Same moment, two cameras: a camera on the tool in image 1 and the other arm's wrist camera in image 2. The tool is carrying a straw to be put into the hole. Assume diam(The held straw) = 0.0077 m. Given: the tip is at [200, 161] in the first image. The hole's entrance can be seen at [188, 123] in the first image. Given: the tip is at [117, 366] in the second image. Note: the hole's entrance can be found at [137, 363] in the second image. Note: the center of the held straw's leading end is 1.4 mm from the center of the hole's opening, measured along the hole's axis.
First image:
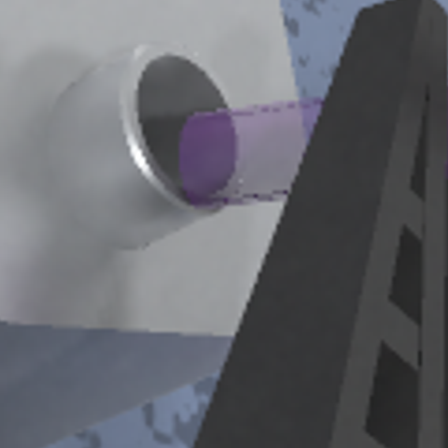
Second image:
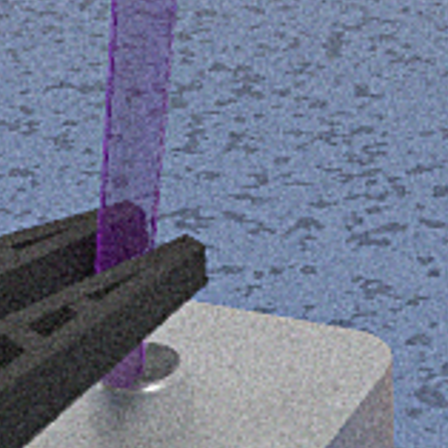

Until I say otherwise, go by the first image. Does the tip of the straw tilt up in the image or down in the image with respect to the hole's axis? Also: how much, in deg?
up, 17°
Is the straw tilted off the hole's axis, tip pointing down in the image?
no
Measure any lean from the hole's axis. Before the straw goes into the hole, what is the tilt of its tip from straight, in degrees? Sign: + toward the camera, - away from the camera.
+10°
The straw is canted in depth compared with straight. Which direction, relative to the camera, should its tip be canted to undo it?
Away from the camera
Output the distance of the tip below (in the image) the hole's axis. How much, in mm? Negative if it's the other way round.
3.2
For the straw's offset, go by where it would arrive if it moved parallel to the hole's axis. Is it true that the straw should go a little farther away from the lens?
Yes
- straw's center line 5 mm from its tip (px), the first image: [255, 153]
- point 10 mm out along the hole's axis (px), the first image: [278, 77]
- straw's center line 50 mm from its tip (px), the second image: [137, 94]
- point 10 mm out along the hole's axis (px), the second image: [131, 301]
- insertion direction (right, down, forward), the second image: [0.03, 0.91, 0.41]
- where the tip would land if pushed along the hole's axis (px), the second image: [118, 375]
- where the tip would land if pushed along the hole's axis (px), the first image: [187, 167]
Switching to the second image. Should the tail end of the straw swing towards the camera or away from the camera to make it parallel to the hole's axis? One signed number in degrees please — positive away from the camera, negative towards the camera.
19
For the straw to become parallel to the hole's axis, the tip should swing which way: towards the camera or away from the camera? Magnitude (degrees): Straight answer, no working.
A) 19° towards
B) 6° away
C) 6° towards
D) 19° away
A
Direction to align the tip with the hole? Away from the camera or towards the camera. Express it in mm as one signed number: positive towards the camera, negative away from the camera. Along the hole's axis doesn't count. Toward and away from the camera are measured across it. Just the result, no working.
-2.9
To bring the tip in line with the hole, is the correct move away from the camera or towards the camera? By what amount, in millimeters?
away, 2.9 mm
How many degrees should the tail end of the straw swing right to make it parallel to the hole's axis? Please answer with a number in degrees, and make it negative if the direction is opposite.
-7
